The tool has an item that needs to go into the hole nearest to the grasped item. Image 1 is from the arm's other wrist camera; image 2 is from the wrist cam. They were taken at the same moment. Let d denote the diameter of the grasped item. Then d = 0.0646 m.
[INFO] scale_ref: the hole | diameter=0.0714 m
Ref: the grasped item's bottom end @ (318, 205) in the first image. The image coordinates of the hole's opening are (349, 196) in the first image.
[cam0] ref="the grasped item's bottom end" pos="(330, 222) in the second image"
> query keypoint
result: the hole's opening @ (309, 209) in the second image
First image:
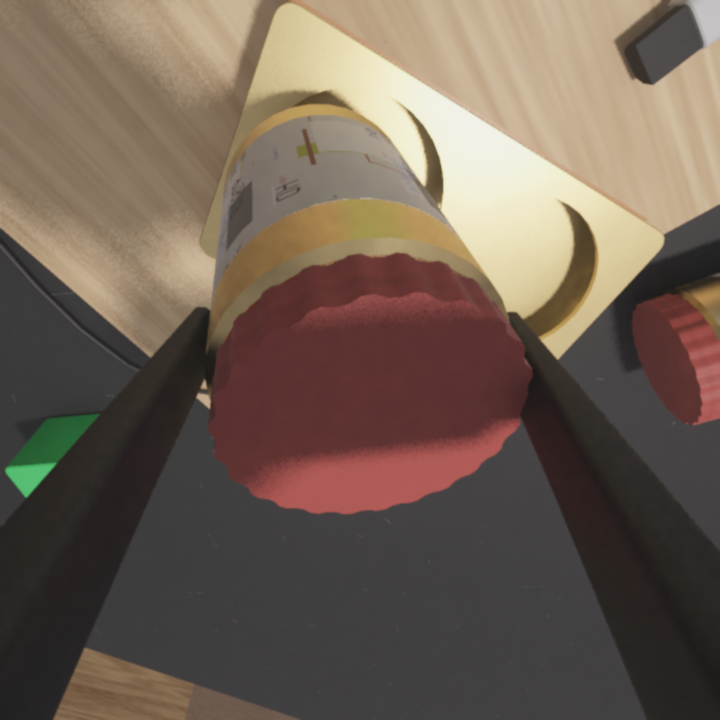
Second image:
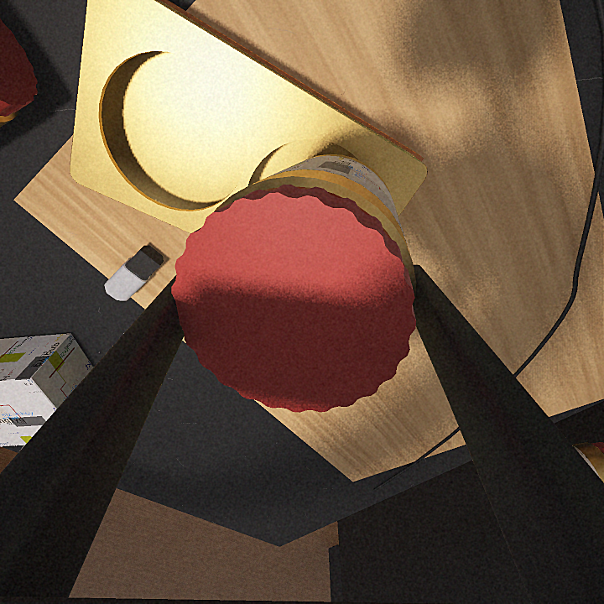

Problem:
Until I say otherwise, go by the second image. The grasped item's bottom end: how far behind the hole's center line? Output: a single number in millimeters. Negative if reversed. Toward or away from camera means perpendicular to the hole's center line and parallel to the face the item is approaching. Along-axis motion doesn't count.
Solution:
2.3

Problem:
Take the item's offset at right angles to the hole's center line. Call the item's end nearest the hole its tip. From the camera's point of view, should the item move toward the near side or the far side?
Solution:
Toward the near side.

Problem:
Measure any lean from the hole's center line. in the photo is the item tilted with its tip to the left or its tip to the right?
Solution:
right

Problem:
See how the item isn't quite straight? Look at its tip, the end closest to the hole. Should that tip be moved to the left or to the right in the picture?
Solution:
Left

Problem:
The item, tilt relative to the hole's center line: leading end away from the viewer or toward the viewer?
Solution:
away
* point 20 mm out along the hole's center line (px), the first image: (348, 212)
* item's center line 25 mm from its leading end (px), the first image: (327, 238)
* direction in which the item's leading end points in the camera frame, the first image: [-0.16, -0.67, 0.73]
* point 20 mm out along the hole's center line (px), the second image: (310, 223)
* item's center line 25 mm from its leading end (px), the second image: (324, 235)
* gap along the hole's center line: 15.3 mm
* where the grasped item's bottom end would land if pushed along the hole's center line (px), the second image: (328, 211)
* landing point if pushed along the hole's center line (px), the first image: (321, 193)
